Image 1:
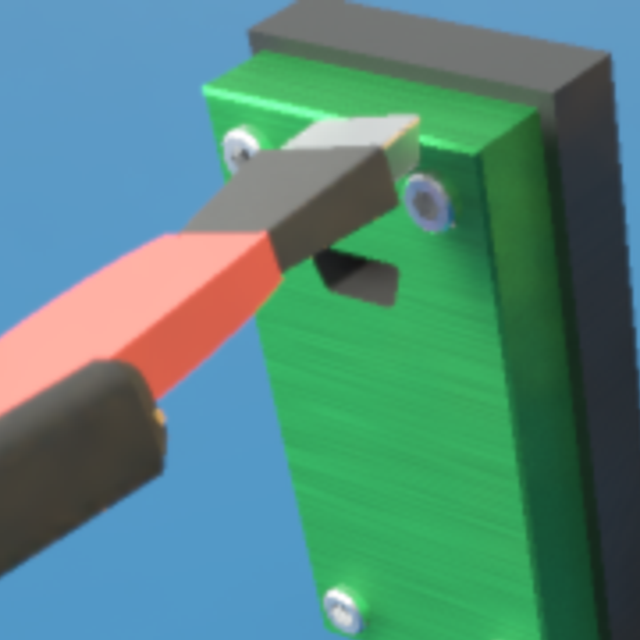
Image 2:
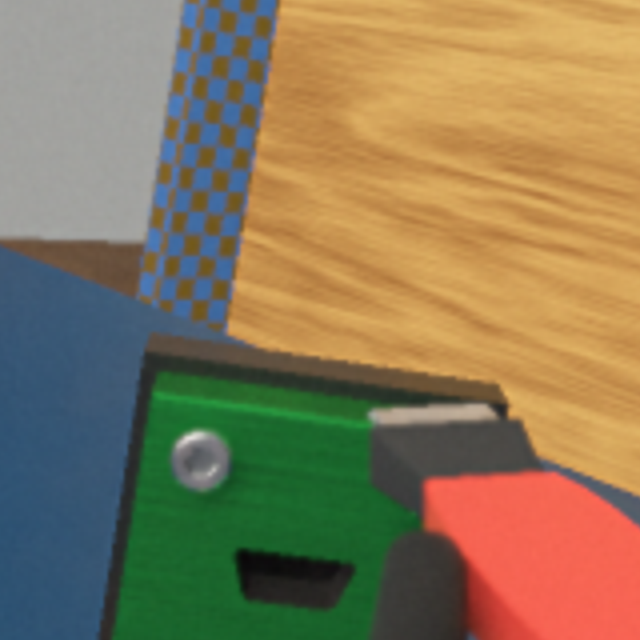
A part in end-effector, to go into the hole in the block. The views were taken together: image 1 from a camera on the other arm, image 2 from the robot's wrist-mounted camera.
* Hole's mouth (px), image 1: (355, 276)
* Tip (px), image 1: (375, 141)
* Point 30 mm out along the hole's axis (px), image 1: (142, 427)
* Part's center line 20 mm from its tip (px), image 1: (247, 240)
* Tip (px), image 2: (427, 429)
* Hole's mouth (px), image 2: (292, 580)
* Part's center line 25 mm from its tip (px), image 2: (495, 507)
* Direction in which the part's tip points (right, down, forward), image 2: [-0.24, -0.11, 0.96]
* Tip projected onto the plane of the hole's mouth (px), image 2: (424, 418)
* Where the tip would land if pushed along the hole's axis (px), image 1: (406, 121)
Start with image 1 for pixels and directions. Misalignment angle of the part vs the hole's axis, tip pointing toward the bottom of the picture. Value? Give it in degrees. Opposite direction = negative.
-3
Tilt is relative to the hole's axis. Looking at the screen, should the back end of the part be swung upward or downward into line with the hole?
upward
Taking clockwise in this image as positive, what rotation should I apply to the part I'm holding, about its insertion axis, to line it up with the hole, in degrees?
+10°
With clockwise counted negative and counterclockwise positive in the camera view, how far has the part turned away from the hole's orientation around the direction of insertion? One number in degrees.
+10°
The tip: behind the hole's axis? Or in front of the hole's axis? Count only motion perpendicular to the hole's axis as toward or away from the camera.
In front
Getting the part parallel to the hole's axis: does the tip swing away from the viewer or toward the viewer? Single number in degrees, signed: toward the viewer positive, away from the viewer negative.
+7
